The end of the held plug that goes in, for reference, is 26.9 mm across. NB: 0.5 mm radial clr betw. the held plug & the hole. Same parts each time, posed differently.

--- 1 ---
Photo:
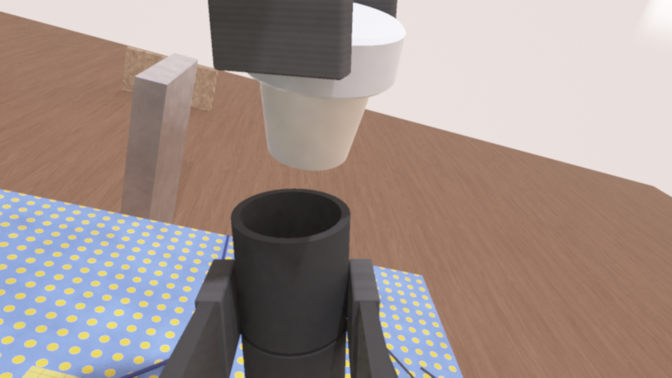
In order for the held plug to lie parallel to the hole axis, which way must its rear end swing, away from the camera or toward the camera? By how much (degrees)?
away, 10°
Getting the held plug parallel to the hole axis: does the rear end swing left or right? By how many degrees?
left, 6°

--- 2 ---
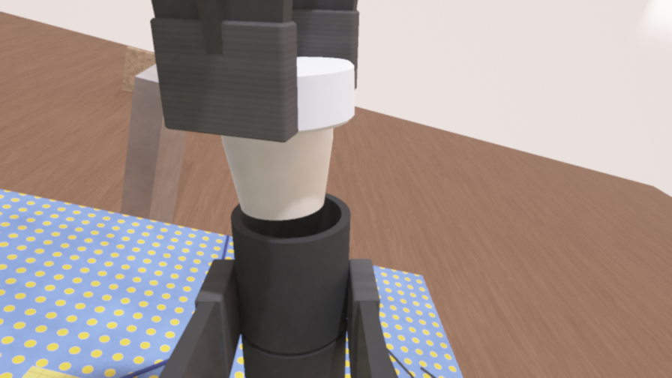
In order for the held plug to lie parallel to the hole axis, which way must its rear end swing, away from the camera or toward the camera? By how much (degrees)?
toward, 4°
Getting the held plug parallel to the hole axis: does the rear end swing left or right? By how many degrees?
right, 2°

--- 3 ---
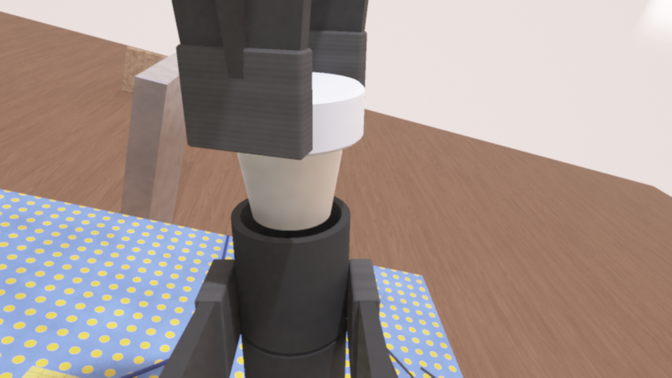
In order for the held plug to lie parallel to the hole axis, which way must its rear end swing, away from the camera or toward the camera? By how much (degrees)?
toward, 1°
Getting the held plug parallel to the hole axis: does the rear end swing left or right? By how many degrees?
0°

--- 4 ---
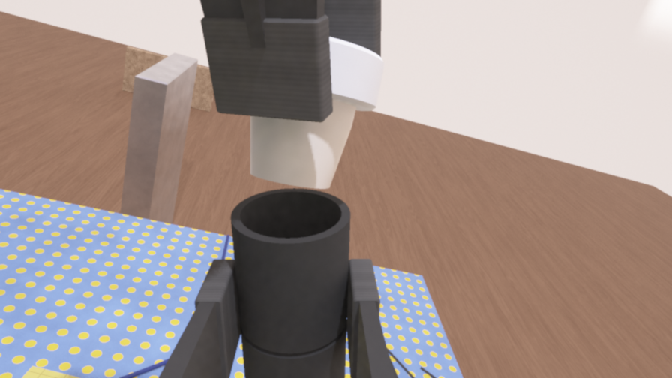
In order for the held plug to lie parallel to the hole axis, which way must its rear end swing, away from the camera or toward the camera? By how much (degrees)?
toward, 17°
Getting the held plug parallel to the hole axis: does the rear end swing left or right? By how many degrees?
left, 12°

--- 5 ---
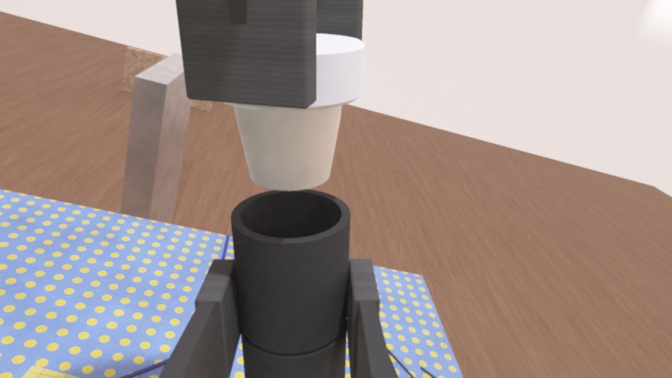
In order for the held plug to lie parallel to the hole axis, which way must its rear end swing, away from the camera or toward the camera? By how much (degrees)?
0°
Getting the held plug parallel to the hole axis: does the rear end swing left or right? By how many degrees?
0°

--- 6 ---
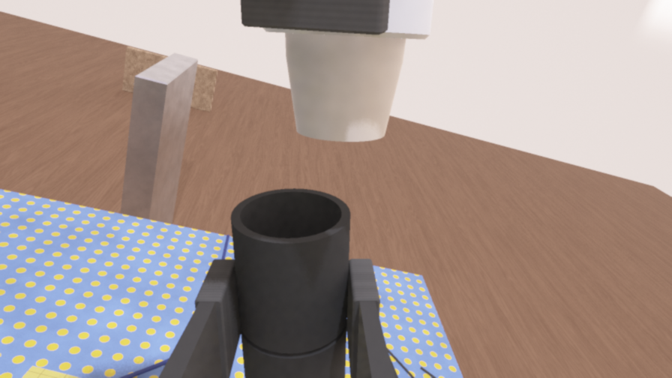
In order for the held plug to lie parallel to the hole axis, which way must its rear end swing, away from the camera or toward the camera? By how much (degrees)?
toward, 6°
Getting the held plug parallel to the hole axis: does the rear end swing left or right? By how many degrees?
left, 2°

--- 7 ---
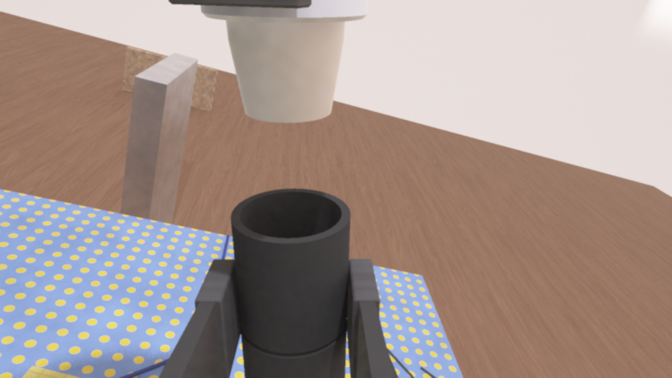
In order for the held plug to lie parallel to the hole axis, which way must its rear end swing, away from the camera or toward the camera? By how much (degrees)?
0°
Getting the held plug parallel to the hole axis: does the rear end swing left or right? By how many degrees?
0°

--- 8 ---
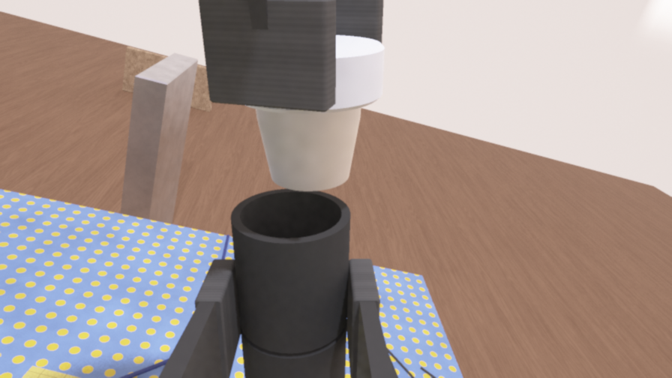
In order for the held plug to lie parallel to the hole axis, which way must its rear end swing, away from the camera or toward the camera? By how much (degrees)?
0°
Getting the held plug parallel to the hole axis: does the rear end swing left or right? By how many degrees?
right, 1°
